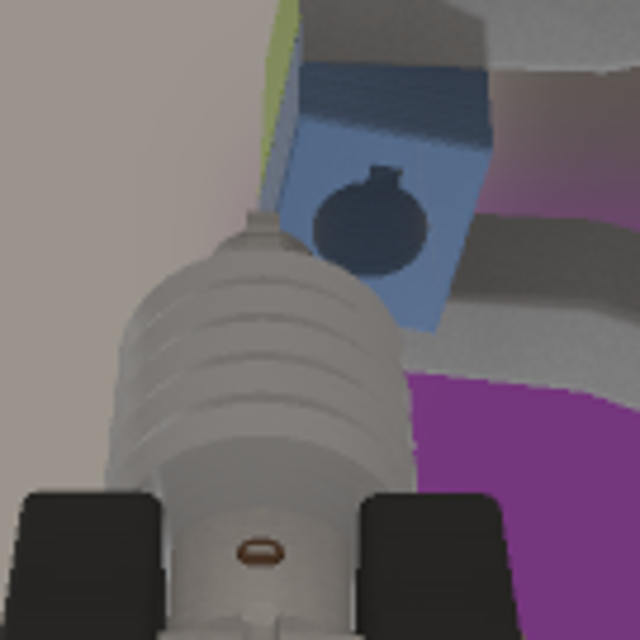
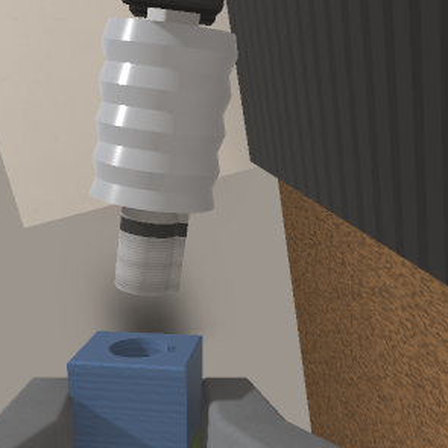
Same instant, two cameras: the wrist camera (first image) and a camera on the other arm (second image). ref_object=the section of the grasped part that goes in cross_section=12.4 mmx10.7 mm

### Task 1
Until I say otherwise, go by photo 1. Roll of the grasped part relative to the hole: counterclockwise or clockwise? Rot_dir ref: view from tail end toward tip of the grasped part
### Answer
Counterclockwise
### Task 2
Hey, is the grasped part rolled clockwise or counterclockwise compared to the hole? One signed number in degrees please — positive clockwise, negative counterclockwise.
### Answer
-11
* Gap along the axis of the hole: 8.7 mm
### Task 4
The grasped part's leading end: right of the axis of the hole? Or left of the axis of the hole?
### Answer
Left
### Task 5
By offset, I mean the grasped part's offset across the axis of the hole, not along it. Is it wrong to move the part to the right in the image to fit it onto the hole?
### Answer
No
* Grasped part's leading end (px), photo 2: [141, 287]
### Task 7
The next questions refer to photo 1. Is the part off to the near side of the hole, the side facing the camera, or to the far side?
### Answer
near
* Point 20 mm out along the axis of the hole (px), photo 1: [371, 362]
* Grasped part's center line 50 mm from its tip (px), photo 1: [260, 602]
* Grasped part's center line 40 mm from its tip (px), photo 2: [168, 55]
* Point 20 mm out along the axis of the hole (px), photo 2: [133, 238]
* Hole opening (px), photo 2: [137, 347]
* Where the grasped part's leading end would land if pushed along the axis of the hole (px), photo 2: [143, 331]
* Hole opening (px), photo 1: [369, 230]
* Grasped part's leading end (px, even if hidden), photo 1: [262, 278]
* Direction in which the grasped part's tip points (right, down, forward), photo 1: [0.01, -0.59, 0.81]
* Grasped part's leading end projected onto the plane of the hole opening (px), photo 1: [264, 223]
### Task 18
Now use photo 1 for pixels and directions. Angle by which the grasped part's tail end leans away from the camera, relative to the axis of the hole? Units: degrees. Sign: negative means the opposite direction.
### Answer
-8
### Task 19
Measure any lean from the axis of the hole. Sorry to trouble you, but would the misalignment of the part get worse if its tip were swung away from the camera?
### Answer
Yes
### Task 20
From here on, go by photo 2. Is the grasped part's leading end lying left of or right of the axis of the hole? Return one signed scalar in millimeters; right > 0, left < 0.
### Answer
1.2
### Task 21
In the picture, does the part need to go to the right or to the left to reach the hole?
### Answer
It needs to go to the left.
